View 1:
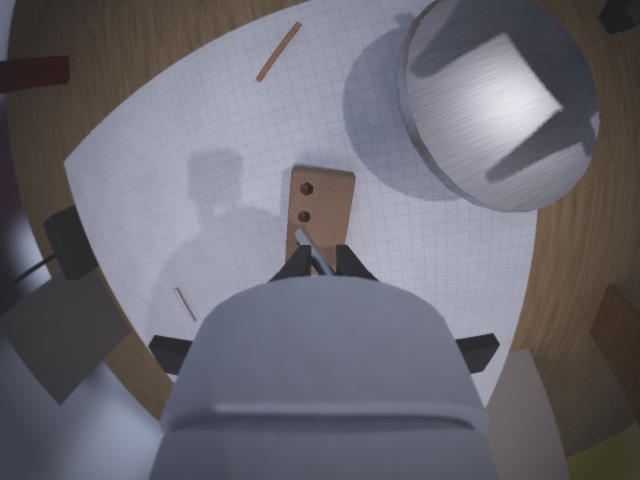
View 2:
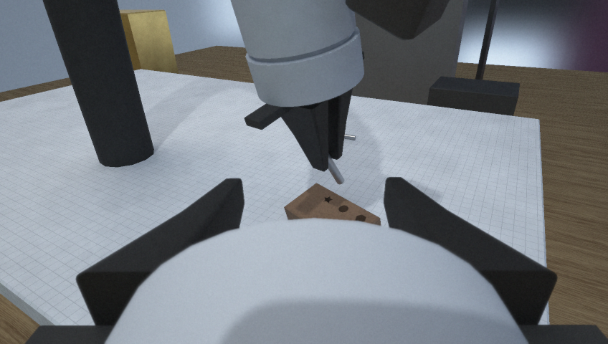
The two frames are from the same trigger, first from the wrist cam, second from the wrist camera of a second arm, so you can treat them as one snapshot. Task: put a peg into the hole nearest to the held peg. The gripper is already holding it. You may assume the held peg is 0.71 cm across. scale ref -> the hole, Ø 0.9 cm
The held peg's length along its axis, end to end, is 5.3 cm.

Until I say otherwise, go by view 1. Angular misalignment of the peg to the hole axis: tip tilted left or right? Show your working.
Tip at [301, 233]
30 mm back along its center line: [316, 258]
If it were straight, that would be at [296, 260]
The difference has a component of 19.7 px right
At about 2.05 px/mm, that's 19.7 / 2.05 = 9.6 mm
Its back end leans asin(9.6 / 30) = 19° that way, so its tip points left
Answer: Left
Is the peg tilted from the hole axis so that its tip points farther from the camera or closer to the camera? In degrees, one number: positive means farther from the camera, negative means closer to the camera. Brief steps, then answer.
Tip at [301, 233]
30 mm back along its center line: [316, 258]
If it were straight, that would be at [296, 260]
The difference has a component of 3.4 px closer to the camera
At about 1.76 px/mm, that's 3.4 / 1.76 = 1.9 mm
Its back end leans asin(1.9 / 30) = 4° that way, so its tip points farther from the camera
Answer: +4
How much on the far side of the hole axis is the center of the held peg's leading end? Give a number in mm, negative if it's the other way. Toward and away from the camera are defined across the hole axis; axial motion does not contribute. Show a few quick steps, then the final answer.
View 1: tip at [301, 233], hole at [304, 217]
View 2: tip at [340, 180], hole at [343, 208]
Let g be the gap along the axis, d the offset away from view 1's camera, and s the offset to the right in view 1
s ≈ 0.0 mm
In view 1 it looks 9.9 mm out along the axis: 0.37 g + 0.93 d = 9.9
In view 2 it looks 23.5 mm out along the axis: 0.72 g + 0.57 d - 0.39 s = 23.5
Solving: g = 35.3 mm, d = -3.4 mm
Answer: -3.4
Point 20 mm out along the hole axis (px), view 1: [302, 228]
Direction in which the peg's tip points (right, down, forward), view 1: [-0.32, -0.42, 0.85]
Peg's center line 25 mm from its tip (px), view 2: [330, 164]
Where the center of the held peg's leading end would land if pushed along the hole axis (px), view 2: [346, 210]
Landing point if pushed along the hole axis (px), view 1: [304, 212]
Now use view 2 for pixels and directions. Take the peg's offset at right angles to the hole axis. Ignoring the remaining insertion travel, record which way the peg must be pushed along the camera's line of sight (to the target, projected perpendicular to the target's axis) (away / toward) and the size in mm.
Away, 2.8 mm
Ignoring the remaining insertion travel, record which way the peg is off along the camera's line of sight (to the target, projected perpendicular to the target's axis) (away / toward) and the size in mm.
Toward, 2.8 mm
